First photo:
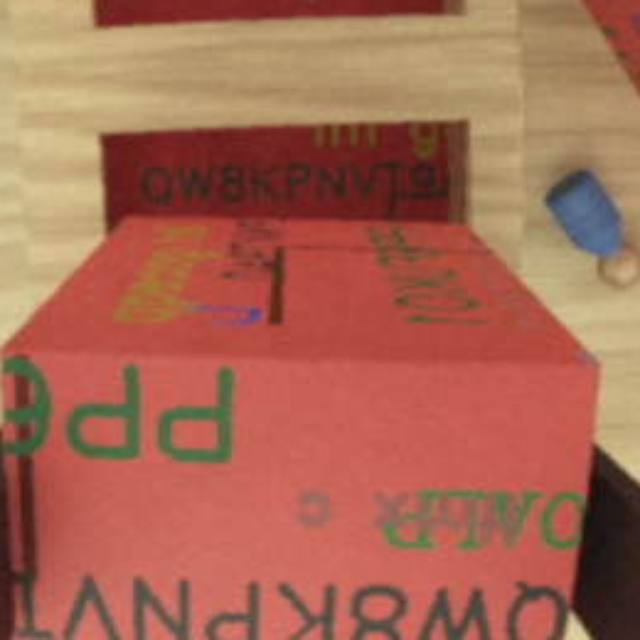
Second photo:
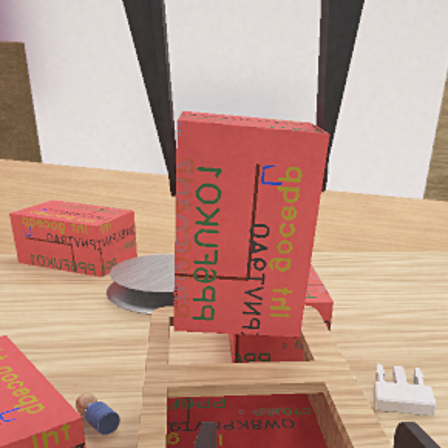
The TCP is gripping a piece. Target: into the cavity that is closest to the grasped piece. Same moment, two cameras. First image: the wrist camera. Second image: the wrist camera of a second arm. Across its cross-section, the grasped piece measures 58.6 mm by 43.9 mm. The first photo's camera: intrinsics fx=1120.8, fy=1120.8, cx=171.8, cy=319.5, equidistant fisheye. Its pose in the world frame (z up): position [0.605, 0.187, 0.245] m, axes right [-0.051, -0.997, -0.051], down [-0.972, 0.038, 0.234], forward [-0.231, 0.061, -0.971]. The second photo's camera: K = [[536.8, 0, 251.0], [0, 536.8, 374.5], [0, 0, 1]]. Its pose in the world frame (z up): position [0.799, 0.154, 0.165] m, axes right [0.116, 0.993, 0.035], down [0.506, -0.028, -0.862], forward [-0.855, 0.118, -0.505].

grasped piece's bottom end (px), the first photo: (293, 344)
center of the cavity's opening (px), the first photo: (290, 267)
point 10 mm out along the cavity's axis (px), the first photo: (293, 279)
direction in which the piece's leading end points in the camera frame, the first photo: [0.10, -0.24, 0.97]
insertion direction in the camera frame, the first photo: [0.05, -0.23, 0.97]
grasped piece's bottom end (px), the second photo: (235, 315)
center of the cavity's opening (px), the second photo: (237, 337)
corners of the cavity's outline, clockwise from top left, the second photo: (169, 316), (294, 314), (315, 360), (167, 364)
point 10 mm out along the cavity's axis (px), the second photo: (237, 318)
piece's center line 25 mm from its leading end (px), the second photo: (239, 266)
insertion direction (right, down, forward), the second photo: [-0.04, 0.86, 0.51]
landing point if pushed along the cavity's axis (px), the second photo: (235, 326)
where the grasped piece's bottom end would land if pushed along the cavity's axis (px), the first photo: (291, 335)
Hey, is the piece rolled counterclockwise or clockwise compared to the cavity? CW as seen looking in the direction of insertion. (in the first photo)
clockwise
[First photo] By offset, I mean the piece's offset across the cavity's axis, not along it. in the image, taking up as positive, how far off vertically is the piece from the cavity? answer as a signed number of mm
-12.4 mm
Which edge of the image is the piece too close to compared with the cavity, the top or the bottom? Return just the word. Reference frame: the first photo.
bottom
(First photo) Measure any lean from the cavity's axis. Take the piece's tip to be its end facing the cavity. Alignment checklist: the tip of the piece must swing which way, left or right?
left
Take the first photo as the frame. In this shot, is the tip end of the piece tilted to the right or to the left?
It's tilted to the right.
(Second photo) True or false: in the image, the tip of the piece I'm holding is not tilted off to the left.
False
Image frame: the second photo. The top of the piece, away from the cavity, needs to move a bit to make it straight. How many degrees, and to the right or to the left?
3° to the left
